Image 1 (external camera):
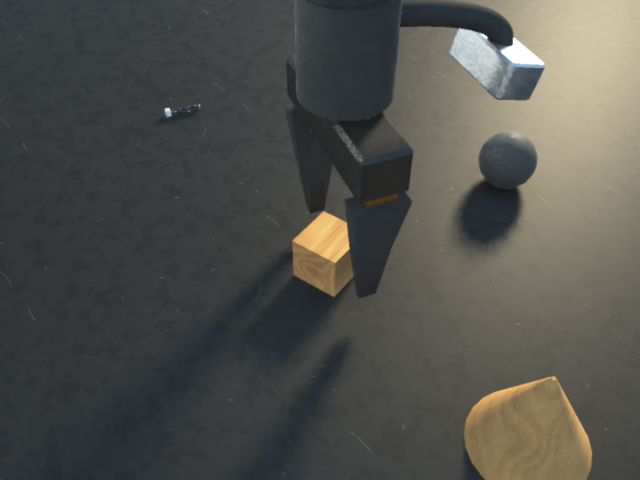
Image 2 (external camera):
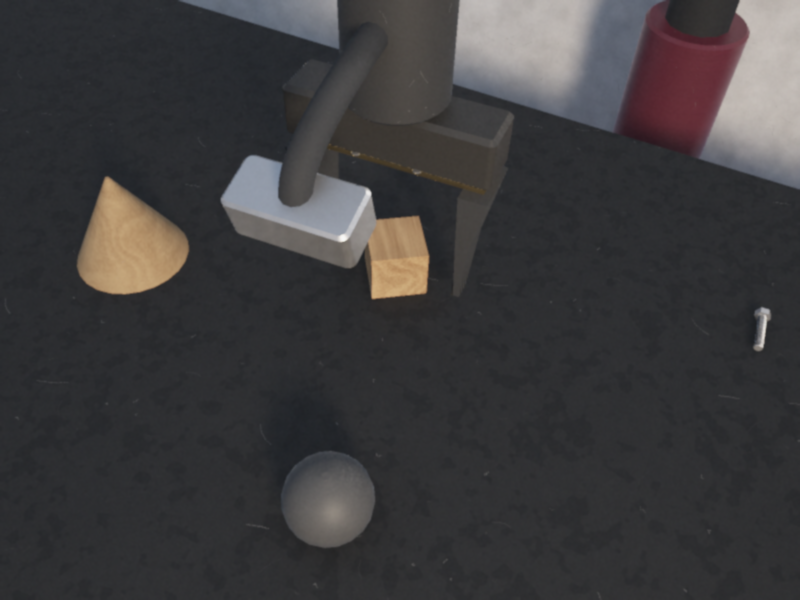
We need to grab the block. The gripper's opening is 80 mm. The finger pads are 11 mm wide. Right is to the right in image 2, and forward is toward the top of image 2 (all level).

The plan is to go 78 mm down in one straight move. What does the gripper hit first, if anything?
The table
